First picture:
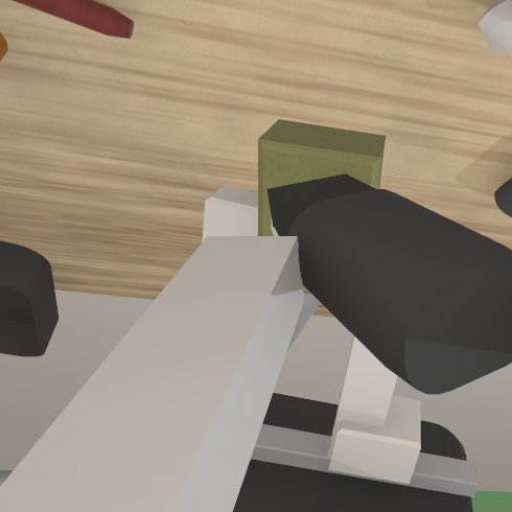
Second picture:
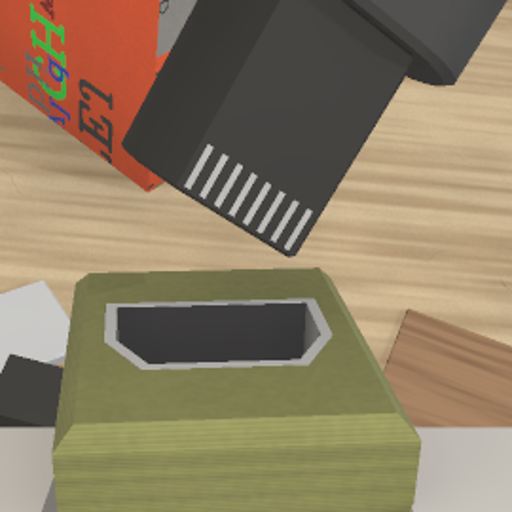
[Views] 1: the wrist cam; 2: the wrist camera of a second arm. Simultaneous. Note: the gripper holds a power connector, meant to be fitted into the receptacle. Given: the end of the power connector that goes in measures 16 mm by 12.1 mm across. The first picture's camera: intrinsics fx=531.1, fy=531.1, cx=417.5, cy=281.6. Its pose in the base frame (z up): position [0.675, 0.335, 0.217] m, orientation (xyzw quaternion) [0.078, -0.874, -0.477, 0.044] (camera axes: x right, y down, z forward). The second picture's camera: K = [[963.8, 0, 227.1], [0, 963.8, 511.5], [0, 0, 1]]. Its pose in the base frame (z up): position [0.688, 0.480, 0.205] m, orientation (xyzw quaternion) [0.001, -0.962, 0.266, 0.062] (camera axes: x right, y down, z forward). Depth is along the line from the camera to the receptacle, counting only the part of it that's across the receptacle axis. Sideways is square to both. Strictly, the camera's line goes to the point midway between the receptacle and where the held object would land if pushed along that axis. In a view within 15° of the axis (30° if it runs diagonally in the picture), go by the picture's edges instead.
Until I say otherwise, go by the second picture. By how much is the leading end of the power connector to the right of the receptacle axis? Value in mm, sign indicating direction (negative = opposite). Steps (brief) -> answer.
Tip at [214, 208], receptacle at [218, 331]
Gap along the axis ≈ 7.9 mm
Pushed straight in, it lands at [215, 300]
Its miss has a component of 2.8 px left
Scale that way ≈ 11.87 px/mm
Offset = 2.8 / 11.87 = 0.2 mm
Final answer: -0.2

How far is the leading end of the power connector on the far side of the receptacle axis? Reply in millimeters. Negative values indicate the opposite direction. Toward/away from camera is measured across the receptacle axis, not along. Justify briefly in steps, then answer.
The second picture: tip at [214, 208], receptacle at [218, 331]
The first picture: tip at [311, 210], receptacle at [313, 229]
Let g be the gap along the axis, d the offset away from the second picture's camera, and s the offset to the right in the second picture
s ≈ -0.2 mm
In the second picture it looks 10.1 mm out along the axis: 0.93 g + 0.36 d = 10.1
In the first picture it looks -3.1 mm out along the axis: 0.44 g - 0.88 d - 0.2 s = -3.1
Solving: g = 7.9 mm, d = 7.5 mm
Final answer: 7.5

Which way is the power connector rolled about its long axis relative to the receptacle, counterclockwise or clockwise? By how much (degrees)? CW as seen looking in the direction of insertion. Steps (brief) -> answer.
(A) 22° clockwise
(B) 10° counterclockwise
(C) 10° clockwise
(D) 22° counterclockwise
Across its tip, its midline runs from [132, 158] to [289, 254]
Matched to the receptacle, that would run from [130, 156] to [293, 257]
So it's rolled about 10° counterclockwise
Final answer: B

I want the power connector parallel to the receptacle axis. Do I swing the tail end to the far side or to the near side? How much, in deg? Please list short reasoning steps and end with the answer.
If it were straight, the power connector would be seen about 76° from end-on
It's seen about 87° from end-on
Its tail end leans 87 - 76 = 11° to the far side, so its tip points to the near side
Final answer: near side, 11°

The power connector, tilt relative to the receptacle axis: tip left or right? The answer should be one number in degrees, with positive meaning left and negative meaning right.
31
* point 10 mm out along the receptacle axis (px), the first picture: [305, 249]
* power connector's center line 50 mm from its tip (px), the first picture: [467, 318]
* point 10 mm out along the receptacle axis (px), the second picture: [217, 206]
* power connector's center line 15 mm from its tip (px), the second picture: [313, 38]
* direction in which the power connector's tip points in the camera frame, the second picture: [-0.52, 0.80, 0.29]
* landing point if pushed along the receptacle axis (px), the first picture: [317, 196]
